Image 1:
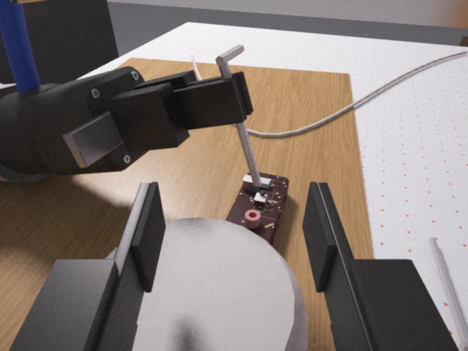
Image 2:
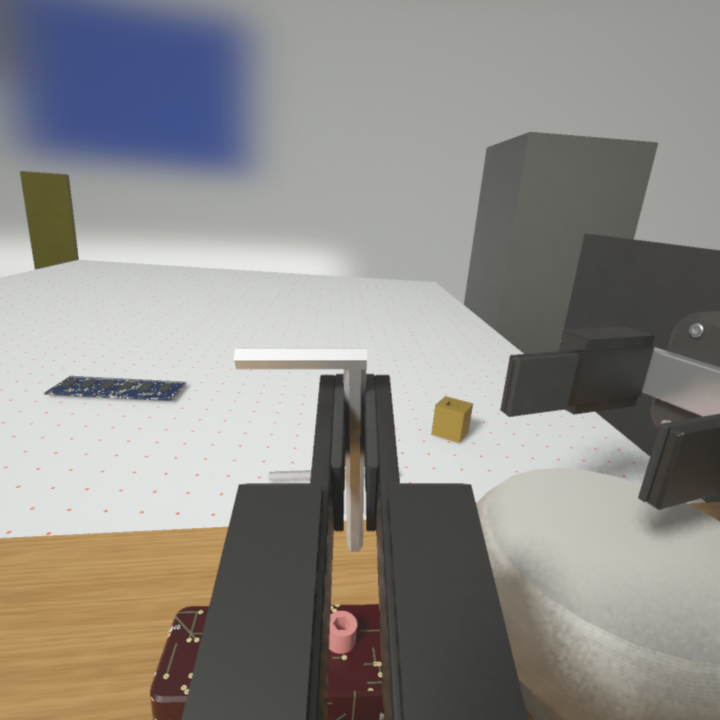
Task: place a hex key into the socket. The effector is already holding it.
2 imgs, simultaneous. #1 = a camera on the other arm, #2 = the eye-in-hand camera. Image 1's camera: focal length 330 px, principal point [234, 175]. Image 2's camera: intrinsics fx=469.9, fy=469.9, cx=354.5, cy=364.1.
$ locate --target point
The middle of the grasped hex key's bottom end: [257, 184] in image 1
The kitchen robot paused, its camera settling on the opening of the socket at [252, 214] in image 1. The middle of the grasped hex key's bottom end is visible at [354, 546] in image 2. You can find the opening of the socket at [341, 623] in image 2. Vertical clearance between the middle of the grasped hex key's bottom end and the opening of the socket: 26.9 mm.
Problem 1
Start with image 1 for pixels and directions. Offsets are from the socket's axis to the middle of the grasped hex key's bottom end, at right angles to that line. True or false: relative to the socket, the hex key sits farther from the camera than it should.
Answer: False
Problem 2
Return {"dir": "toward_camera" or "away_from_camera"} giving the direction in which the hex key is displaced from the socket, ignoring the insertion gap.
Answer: {"dir": "toward_camera"}
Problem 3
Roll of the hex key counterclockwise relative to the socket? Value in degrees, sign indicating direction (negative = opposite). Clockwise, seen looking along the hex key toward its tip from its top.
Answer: -4
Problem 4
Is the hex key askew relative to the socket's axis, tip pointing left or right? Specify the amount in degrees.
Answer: 16 deg right
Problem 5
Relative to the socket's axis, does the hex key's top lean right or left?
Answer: left
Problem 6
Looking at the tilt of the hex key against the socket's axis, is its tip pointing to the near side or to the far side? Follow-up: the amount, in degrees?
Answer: 10 deg to the near side
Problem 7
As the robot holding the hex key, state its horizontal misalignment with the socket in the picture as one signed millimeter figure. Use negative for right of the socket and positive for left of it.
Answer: -2.1 mm
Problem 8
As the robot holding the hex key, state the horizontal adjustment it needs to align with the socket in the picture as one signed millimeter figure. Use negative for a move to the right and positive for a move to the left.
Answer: +2.1 mm
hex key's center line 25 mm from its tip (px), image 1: [246, 144]
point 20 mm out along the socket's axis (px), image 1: [253, 190]
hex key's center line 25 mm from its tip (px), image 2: [354, 493]
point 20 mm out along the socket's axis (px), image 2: [345, 571]
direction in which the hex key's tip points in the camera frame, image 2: [0.00, 0.79, 0.61]
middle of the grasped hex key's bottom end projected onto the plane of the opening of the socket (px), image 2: [349, 615]
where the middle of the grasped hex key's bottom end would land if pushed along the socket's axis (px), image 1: [256, 218]
